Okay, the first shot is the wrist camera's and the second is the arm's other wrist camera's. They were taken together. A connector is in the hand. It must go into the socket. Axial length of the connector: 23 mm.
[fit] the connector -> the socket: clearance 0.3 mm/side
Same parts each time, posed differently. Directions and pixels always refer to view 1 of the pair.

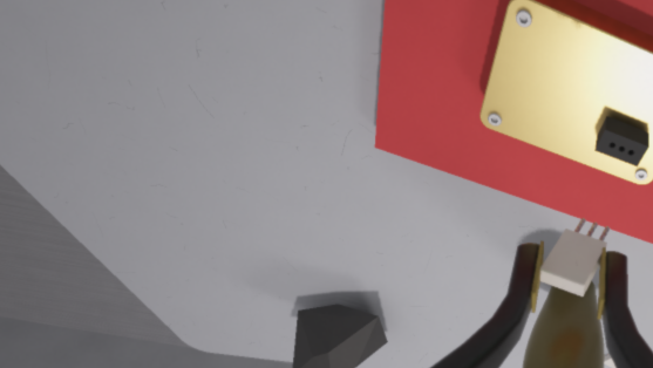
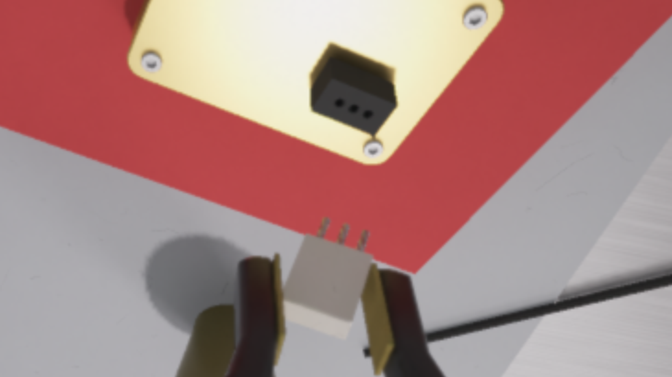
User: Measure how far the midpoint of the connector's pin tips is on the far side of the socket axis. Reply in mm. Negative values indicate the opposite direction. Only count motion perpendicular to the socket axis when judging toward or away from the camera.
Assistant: -8.1
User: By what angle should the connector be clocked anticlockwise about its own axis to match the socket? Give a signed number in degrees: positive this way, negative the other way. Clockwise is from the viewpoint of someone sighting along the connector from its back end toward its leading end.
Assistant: -17
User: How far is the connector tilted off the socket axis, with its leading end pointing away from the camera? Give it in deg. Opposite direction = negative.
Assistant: 3
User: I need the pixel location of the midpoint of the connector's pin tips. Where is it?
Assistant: [595, 224]
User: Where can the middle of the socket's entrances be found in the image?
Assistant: [621, 149]
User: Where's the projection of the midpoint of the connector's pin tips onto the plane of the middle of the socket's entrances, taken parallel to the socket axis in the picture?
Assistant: [606, 127]

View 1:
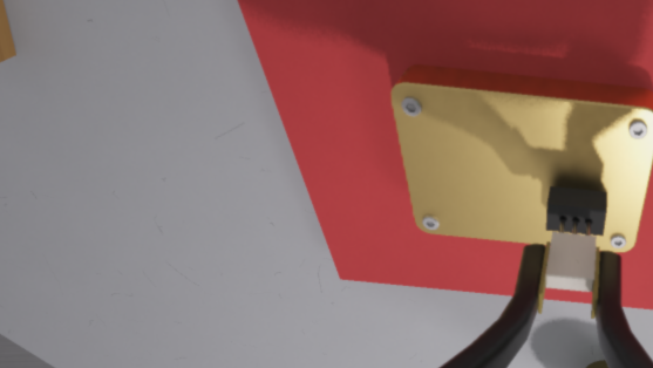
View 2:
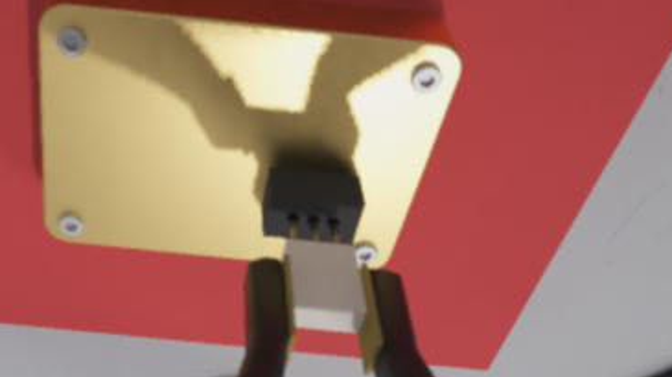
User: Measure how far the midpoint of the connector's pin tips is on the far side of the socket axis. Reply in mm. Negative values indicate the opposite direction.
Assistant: 0.0
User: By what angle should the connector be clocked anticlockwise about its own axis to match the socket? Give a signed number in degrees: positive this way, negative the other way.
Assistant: 0
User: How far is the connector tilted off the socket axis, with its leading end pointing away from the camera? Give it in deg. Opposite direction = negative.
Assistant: 0
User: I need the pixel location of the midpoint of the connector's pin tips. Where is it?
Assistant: [575, 222]
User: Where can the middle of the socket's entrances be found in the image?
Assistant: [575, 220]
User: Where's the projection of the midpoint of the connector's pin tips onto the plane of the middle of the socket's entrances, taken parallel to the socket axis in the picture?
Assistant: [575, 220]

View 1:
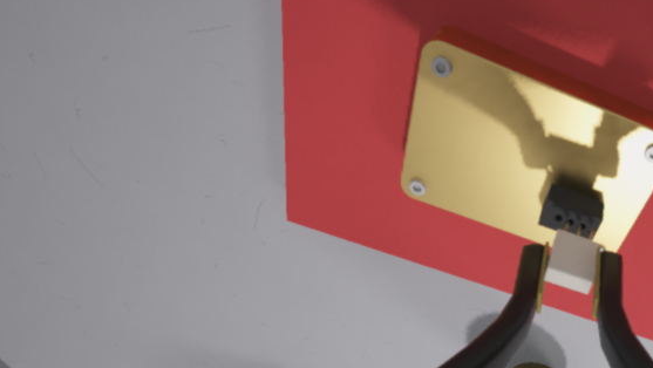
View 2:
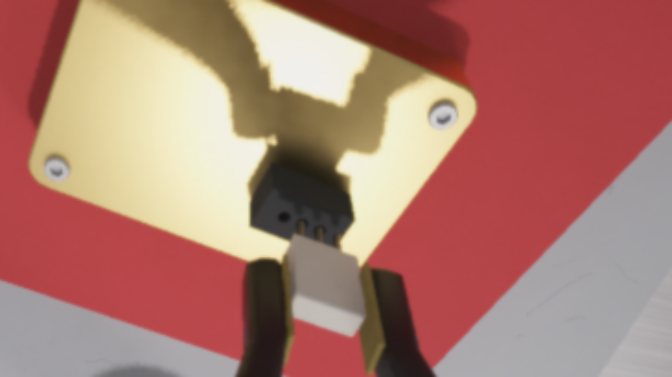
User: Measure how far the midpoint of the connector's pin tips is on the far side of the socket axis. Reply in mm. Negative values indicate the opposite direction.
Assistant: -0.7
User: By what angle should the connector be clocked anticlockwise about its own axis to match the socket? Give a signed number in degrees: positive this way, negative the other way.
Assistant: -3
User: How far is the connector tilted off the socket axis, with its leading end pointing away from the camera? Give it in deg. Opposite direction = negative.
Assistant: 3
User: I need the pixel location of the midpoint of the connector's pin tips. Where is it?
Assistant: [579, 226]
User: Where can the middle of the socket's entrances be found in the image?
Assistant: [570, 222]
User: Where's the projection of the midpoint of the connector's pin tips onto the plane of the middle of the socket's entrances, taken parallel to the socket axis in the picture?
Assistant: [580, 221]
